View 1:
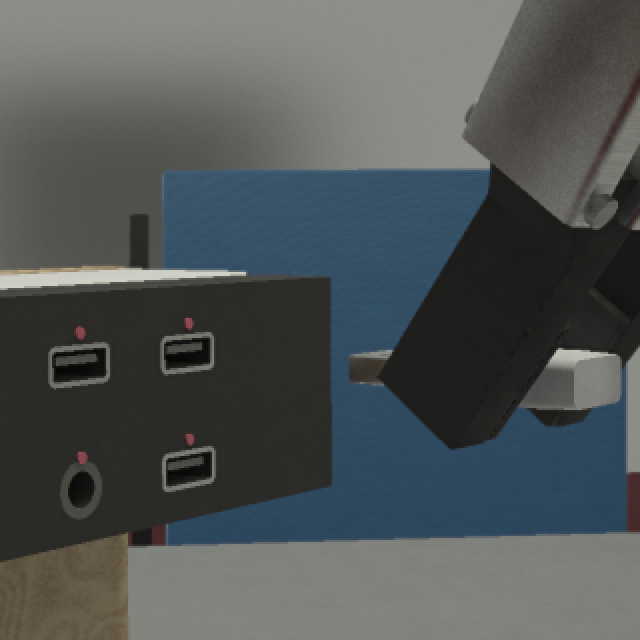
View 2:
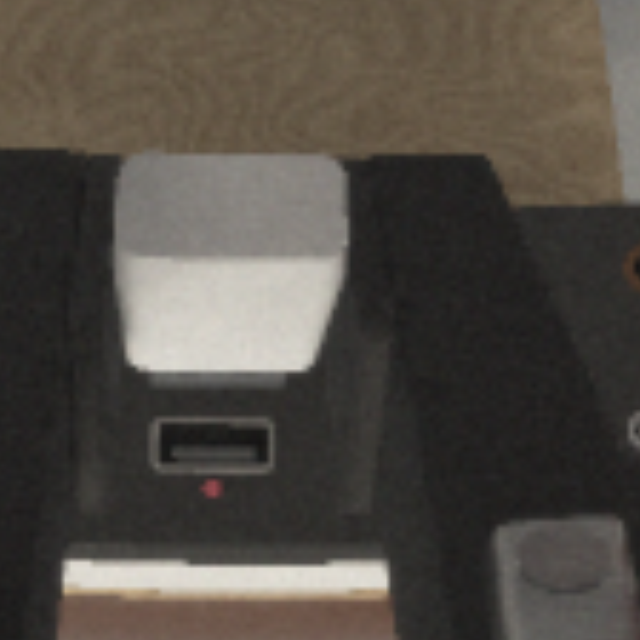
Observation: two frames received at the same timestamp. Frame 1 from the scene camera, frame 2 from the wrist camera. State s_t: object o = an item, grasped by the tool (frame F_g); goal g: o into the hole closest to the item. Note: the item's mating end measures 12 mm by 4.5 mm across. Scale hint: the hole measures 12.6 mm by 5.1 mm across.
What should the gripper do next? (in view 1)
It's lined up and straight, so slide it straight in.
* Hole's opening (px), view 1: (187, 353)
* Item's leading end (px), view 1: (369, 366)
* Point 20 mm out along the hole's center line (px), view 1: (274, 358)
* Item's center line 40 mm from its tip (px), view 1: (589, 381)
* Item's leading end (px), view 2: (217, 363)
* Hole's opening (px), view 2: (213, 445)
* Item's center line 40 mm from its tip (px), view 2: (231, 213)
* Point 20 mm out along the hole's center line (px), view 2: (215, 409)
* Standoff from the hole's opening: 40 mm
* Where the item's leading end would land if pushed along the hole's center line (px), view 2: (212, 444)
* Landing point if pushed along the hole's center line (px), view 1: (188, 353)
